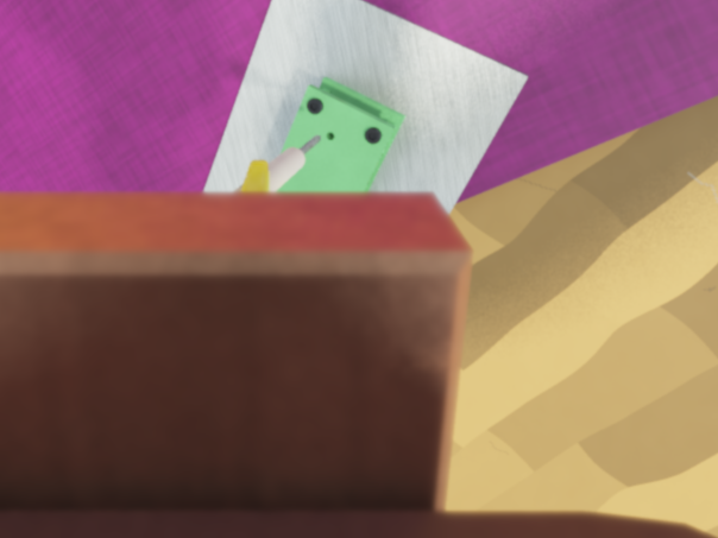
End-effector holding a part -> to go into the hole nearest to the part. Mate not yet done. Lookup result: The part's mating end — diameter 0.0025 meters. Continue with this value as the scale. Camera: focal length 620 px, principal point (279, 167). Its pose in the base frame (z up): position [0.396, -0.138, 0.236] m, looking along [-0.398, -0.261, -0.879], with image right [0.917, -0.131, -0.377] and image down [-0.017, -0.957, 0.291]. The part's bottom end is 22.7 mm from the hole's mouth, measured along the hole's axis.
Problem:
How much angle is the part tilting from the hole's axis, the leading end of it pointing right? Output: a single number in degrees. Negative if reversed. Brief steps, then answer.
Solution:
Leading end at (320, 135)
30 mm back along its center line: (290, 161)
If it were straight, that would be at (287, 161)
The difference has a component of 2.6 px right
At about 3.26 px/mm, that's 2.6 / 3.26 = 0.8 mm
Its rear end leans asin(0.8 / 30) = 2° that way, so its leading end points left
Answer: -2
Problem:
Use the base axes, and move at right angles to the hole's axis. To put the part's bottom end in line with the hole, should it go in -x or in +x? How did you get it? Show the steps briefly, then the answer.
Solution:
Move right ≈ -3.7 mm, along [0.99, -0.14, 0.00]
Move down in the image ≈ 6.3 mm, along [-0.14, -0.99, 0.00]
x: -3.7 × 0.99 + 6.3 × -0.14 = -4.5 mm
Answer: -x
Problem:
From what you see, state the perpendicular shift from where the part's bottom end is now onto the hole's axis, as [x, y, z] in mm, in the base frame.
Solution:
[-4.5, -5.7, 0.0]
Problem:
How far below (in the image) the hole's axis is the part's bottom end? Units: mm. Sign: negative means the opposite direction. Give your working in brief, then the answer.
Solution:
Leading end at (320, 135), hole at (330, 136)
Gap along the axis ≈ 22.7 mm
Pushed straight in, it lands at (340, 120)
Its miss has a component of 16.8 px up in the image
Scale that way ≈ 2.65 px/mm
Offset = 16.8 / 2.65 = 6.3 mm
Answer: -6.3
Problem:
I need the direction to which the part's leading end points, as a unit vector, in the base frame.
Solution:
[-0.03, 0.00, -1.00]
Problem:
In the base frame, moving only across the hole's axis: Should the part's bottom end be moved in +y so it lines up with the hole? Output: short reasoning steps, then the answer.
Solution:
Move right ≈ -3.7 mm, along [0.99, -0.14, 0.00]
Move down in the image ≈ 6.3 mm, along [-0.14, -0.99, 0.00]
y: -3.7 × -0.14 + 6.3 × -0.99 = -5.7 mm
Answer: No
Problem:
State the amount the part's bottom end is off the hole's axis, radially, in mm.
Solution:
7.3 mm
